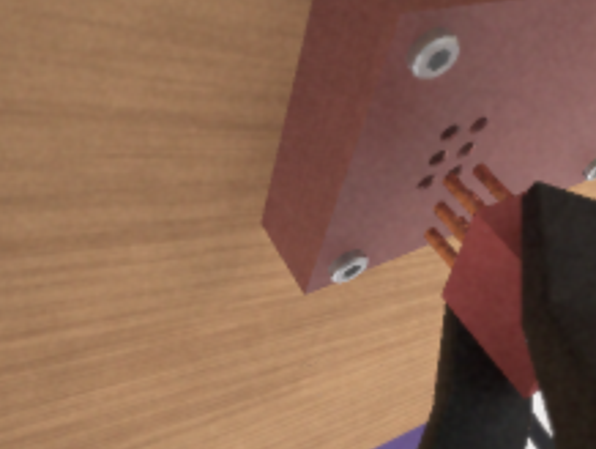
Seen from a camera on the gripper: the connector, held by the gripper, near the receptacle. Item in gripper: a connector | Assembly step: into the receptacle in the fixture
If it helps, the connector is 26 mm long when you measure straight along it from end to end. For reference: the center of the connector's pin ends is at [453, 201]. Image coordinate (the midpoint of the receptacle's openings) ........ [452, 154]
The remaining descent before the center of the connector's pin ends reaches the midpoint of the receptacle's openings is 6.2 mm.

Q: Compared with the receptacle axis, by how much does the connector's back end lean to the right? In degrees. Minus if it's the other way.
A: 5

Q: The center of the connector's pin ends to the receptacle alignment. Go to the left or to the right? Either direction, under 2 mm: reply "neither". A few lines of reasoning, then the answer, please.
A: Tip at [453, 201], receptacle at [452, 154]
Gap along the axis ≈ 6.2 mm
Pushed straight in, it lands at [428, 167]
Its miss has a component of 27.4 px to the left
Scale that way ≈ 7.25 px/mm
Offset = 27.4 / 7.25 = 3.8 mm
=> right

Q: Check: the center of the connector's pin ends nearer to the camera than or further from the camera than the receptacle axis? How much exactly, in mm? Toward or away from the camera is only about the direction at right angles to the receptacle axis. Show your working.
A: Tip at [453, 201], receptacle at [452, 154]
Gap along the axis ≈ 6.2 mm
Pushed straight in, it lands at [428, 167]
Its miss has a component of 4.0 px nearer to the camera
Scale that way ≈ 3.13 px/mm
Offset = 4.0 / 3.13 = 1.3 mm
=> 1.3 mm nearer

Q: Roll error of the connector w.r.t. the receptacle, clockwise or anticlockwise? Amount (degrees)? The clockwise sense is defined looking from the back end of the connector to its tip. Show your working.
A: Across its tip, its midline runs from [434, 208] to [471, 194]
Matched to the receptacle, that would run from [434, 208] to [471, 194]
So it's rolled about 0°
=> 0°
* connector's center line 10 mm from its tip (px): [499, 252]
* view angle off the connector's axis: 63°
